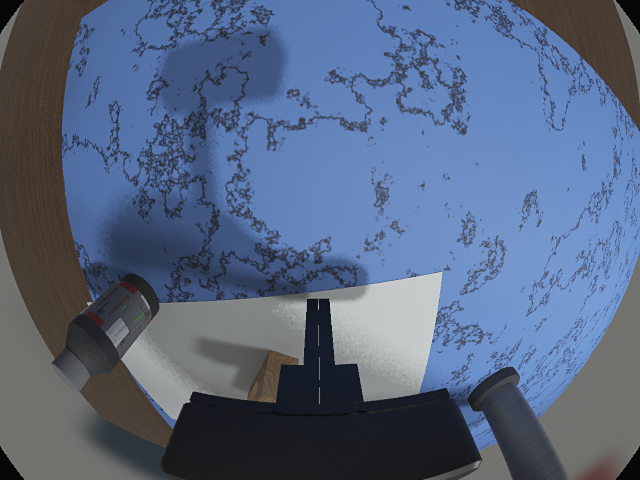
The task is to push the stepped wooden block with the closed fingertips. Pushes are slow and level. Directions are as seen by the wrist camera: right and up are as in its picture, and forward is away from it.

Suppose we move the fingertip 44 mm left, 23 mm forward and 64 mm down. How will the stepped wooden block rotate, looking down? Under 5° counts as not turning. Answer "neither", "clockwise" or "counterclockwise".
counterclockwise
